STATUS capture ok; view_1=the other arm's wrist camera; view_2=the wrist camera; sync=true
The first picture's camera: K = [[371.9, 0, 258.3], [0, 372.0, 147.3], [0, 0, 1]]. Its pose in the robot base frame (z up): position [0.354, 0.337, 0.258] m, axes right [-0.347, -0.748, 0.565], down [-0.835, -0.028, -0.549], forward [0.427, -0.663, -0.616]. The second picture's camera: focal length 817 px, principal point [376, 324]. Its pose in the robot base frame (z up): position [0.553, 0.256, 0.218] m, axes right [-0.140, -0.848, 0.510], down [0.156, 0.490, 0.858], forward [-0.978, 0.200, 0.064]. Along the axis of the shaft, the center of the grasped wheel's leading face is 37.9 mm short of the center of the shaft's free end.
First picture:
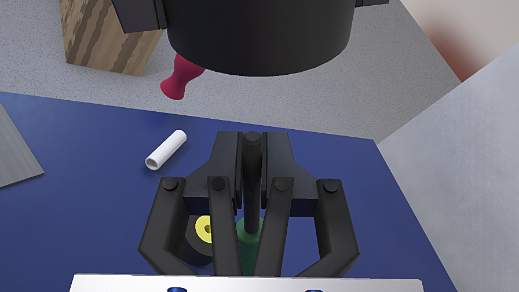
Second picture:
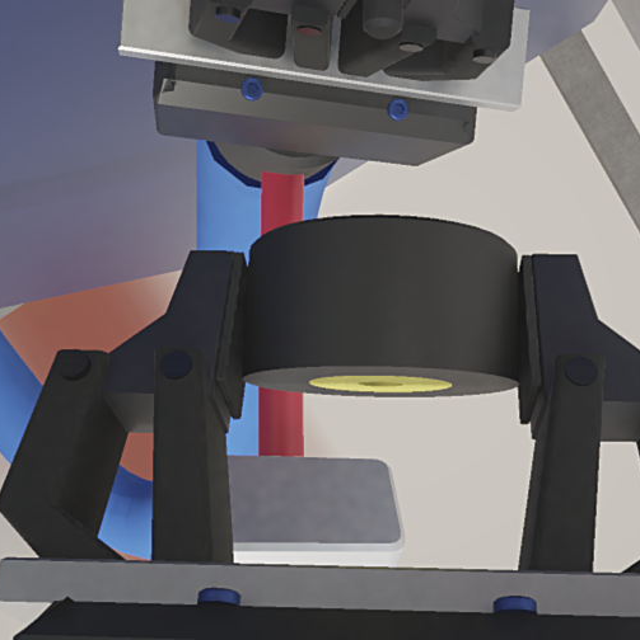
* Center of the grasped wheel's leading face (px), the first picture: [258, 31]
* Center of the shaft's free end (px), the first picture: [252, 135]
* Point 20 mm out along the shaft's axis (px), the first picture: [253, 86]
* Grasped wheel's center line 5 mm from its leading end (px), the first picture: [258, 12]
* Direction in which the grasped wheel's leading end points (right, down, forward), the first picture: [0.00, 0.74, 0.67]
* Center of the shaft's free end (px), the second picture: [382, 32]
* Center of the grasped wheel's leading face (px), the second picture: [383, 254]
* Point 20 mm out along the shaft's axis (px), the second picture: [379, 146]
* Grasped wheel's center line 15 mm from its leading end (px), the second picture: [381, 342]
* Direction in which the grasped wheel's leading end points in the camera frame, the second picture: [0.02, -0.98, 0.18]
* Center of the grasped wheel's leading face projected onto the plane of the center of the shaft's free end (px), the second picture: [387, 38]
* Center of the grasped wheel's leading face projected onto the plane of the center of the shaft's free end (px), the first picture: [256, 139]
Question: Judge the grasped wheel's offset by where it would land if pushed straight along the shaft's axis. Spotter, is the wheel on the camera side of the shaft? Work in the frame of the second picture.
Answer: No
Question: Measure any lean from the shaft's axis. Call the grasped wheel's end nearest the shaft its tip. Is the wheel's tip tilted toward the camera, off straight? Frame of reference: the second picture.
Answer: No.
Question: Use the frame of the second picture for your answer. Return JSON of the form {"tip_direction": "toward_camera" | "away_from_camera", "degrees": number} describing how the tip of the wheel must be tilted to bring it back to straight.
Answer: {"tip_direction": "toward_camera", "degrees": 4}
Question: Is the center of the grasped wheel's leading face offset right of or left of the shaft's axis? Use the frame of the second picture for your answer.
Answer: Right
